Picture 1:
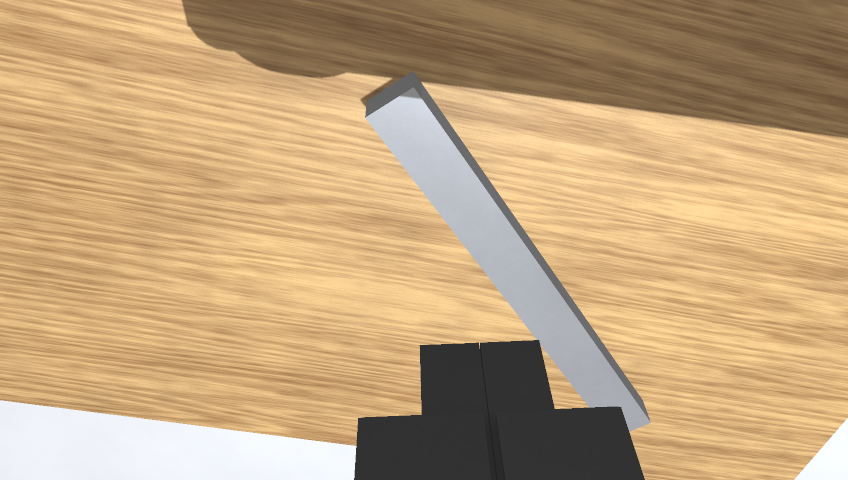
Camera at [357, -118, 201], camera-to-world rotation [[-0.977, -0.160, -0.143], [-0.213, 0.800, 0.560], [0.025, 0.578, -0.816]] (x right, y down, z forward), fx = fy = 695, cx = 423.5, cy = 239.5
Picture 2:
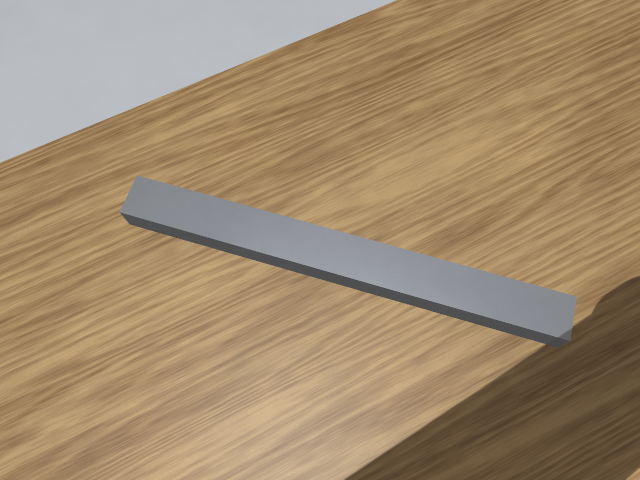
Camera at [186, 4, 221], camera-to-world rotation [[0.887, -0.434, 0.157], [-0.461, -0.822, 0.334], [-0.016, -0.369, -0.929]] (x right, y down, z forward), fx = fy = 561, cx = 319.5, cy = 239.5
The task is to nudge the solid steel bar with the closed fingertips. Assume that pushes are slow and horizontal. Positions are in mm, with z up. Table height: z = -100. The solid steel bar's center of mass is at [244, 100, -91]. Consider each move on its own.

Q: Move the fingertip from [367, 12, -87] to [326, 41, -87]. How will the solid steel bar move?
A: It slides along with almost no turn.

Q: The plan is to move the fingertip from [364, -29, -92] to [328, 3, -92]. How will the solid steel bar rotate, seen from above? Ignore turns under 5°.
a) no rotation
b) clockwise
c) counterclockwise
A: a

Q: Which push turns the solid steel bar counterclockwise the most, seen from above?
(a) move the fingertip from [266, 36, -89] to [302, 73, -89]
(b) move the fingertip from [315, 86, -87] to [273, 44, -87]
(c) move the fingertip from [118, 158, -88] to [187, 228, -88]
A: (a)
